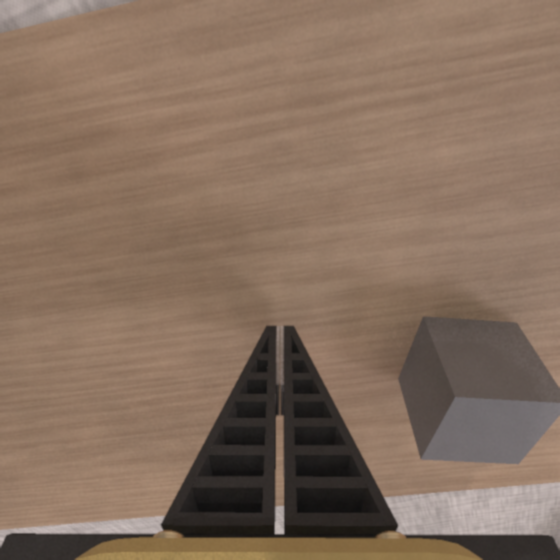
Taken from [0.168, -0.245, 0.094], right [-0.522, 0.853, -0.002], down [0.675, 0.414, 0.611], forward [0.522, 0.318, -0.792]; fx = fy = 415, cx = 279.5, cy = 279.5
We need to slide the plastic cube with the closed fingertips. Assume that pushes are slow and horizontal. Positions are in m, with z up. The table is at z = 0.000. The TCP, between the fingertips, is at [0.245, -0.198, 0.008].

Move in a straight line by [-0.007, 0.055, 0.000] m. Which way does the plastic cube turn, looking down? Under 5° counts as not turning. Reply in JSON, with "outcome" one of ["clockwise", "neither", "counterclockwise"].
{"outcome": "counterclockwise"}

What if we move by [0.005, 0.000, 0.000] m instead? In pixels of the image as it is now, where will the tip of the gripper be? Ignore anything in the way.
[271, 350]

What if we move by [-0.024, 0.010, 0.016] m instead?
[365, 345]

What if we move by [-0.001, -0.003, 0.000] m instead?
[272, 335]

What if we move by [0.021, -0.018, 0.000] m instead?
[194, 360]

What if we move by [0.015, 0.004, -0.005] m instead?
[267, 362]
